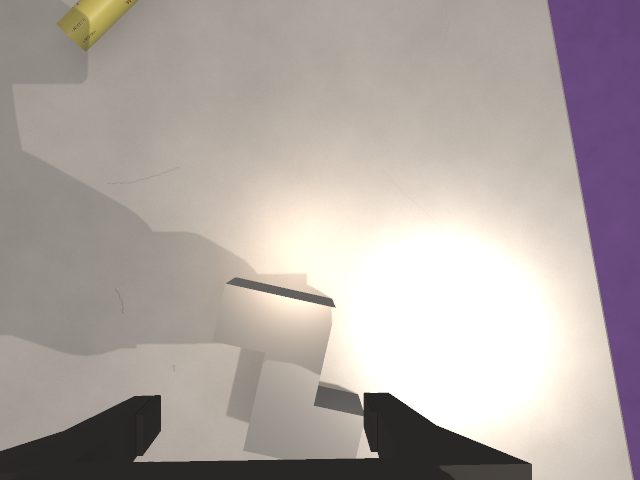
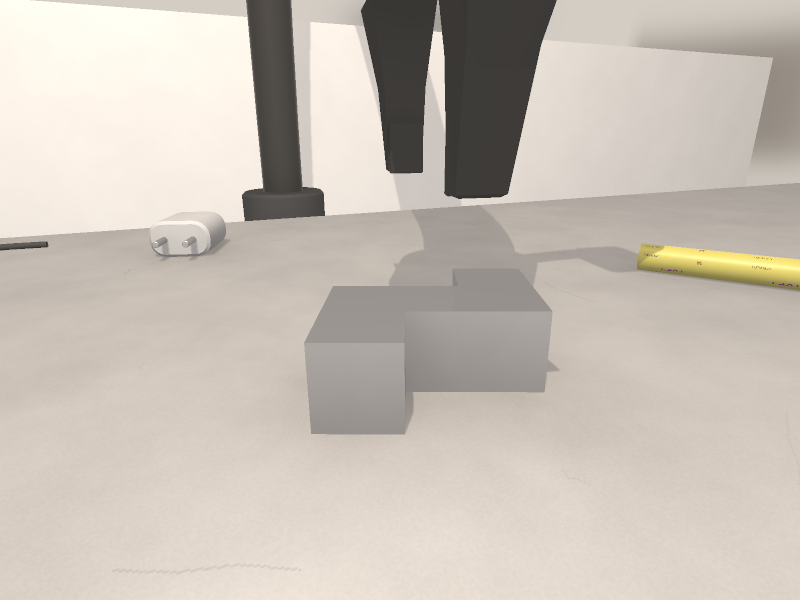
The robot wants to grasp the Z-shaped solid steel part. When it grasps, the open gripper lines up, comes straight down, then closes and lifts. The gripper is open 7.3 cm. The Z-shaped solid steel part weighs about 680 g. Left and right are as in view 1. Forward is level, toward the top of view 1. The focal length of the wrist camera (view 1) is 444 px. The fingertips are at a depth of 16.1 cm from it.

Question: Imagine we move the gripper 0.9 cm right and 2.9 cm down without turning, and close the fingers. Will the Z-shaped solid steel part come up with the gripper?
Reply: No.

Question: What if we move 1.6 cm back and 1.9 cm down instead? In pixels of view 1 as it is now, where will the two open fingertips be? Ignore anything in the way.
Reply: [176, 434] and [357, 431]

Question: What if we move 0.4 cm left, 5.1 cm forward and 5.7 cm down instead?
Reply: [191, 261] and [341, 261]

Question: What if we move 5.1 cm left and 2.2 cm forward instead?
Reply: [17, 352] and [223, 350]

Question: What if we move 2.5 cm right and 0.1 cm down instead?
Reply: [232, 410] and [431, 407]
